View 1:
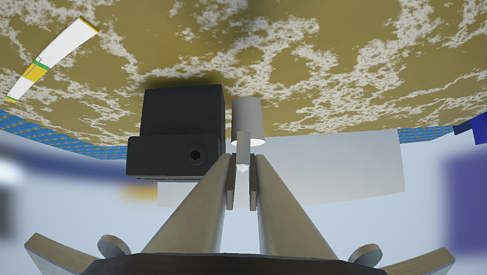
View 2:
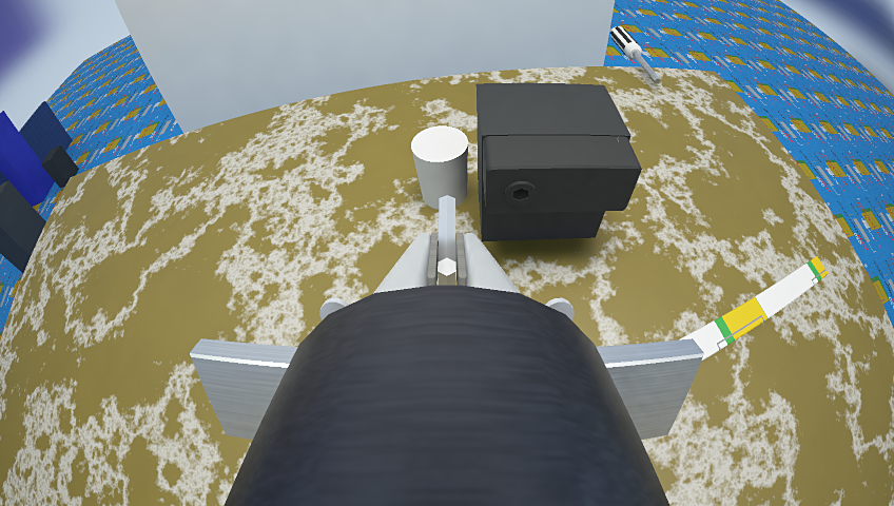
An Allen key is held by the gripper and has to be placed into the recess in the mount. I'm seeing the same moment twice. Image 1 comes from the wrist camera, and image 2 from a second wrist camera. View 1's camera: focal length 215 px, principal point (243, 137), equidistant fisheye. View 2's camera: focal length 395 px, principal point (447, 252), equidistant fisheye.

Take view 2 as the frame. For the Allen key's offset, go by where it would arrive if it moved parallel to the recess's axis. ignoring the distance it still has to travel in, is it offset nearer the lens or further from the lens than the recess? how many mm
nearer the lens, 12.0 mm
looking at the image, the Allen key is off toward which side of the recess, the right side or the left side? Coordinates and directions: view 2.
the left side
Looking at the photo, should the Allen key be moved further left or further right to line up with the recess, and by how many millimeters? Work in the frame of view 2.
Further right, 30.5 mm
